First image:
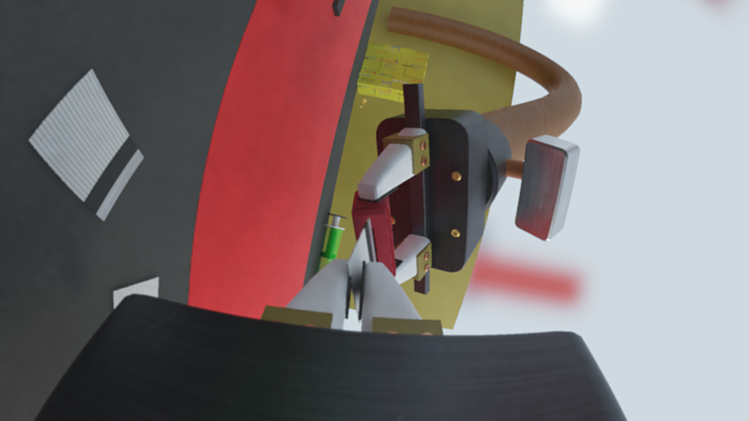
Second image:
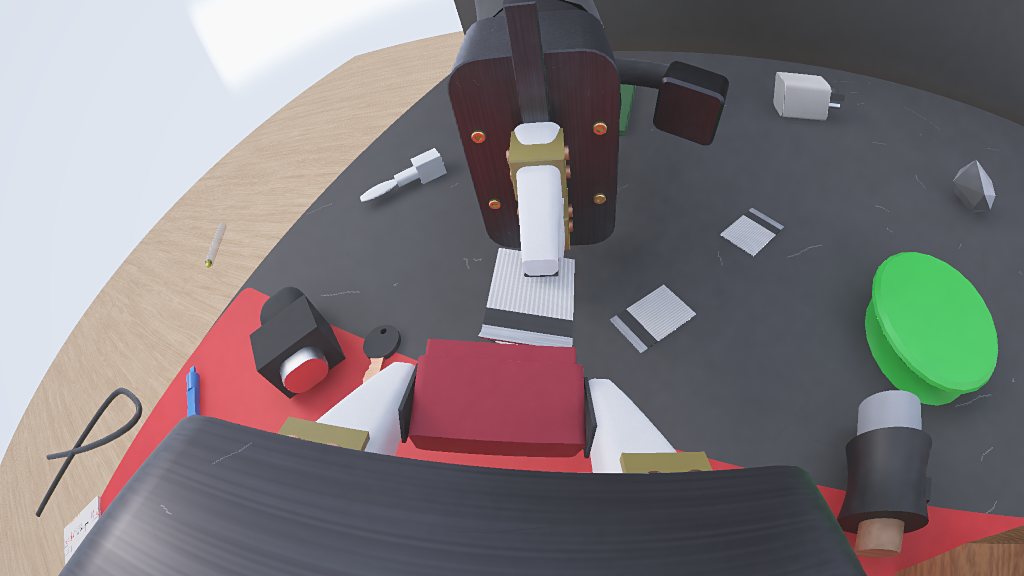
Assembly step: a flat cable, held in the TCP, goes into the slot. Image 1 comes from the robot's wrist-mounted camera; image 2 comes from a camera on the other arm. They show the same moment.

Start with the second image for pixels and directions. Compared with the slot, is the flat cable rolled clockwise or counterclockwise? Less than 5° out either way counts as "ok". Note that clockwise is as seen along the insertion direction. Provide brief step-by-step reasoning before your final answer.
Across its leading end, its midline runs from (481, 337) to (570, 351)
Matched to the slot, that would run from (481, 338) to (570, 350)
So it's rolled about 1° counterclockwise
Answer: ok

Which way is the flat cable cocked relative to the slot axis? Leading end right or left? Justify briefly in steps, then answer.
Leading end at (526, 344)
20 mm back along its center line: (532, 287)
If it were straight, that would be at (526, 280)
The difference has a component of 6.4 px right
At about 3.53 px/mm, that's 6.4 / 3.53 = 1.8 mm
Its tail end leans asin(1.8 / 20) = 5° that way, so its leading end points left
Answer: left

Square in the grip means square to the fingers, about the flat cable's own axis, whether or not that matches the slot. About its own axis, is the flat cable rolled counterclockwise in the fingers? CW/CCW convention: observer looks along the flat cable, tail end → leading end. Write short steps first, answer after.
Across its leading end, its midline runs from (481, 337) to (570, 351)
Square in the fingers, that would run from (481, 343) to (571, 345)
So it's rolled about 13° counterclockwise
Answer: yes

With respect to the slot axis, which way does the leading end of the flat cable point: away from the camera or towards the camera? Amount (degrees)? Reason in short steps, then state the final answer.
Leading end at (526, 344)
20 mm back along its center line: (532, 287)
If it were straight, that would be at (526, 280)
The difference has a component of 6.4 px away from the camera
At about 2.01 px/mm, that's 6.4 / 2.01 = 3.2 mm
Its tail end leans asin(3.2 / 20) = 9° that way, so its leading end points towards the camera
Answer: towards, 9°
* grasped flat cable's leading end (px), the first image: (372, 244)
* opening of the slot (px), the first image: (375, 252)
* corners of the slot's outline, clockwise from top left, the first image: (370, 228), (373, 227), (379, 274), (377, 274)
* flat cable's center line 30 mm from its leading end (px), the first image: (356, 287)
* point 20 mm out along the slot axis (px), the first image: (374, 282)
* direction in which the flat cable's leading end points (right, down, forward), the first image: [0.18, -0.38, 0.91]
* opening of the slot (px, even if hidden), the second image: (501, 354)
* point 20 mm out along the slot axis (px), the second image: (504, 288)
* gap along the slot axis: 3.3 mm
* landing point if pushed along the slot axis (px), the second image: (525, 356)
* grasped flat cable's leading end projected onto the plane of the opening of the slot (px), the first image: (373, 240)

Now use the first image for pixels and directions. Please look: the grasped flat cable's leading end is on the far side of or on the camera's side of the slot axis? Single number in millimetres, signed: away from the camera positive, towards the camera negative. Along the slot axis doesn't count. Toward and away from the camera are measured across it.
-6.2

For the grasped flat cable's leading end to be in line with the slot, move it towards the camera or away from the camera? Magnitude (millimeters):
away, 6.2 mm
